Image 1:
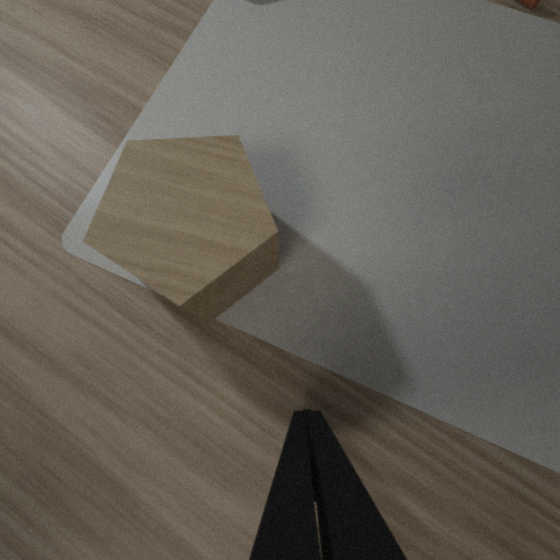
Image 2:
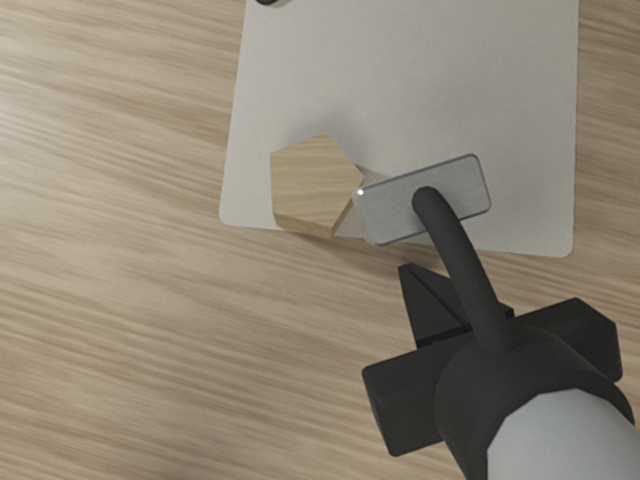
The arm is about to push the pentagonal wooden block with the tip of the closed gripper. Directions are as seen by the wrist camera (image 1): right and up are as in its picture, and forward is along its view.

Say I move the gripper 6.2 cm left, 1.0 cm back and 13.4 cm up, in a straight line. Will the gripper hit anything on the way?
Yes
